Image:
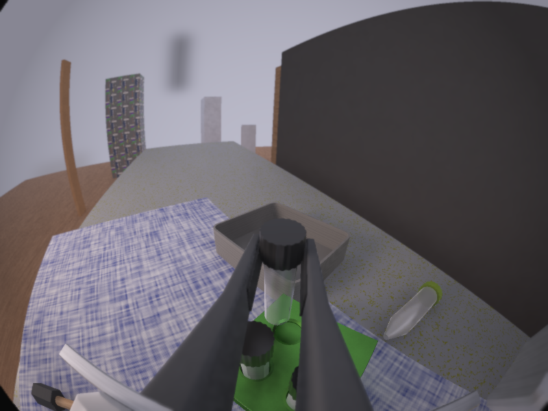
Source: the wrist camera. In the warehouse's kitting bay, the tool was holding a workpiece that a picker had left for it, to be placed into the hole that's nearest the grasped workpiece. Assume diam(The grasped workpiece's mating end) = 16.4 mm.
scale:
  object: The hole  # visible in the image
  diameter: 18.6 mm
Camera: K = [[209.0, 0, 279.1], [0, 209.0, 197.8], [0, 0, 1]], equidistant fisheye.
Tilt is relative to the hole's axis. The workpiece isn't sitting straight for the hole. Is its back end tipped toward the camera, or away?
Toward
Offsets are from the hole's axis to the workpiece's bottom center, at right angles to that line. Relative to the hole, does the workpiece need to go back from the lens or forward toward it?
Forward toward the lens, 4.1 mm.
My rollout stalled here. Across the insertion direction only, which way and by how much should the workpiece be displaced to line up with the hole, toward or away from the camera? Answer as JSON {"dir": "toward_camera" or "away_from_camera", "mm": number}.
{"dir": "toward_camera", "mm": 4.1}
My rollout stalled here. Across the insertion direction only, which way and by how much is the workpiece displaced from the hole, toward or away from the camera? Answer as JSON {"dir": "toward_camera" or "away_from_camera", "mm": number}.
{"dir": "away_from_camera", "mm": 4.1}
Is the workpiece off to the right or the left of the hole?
It's off to the left.
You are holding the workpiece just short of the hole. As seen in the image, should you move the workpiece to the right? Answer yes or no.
Yes
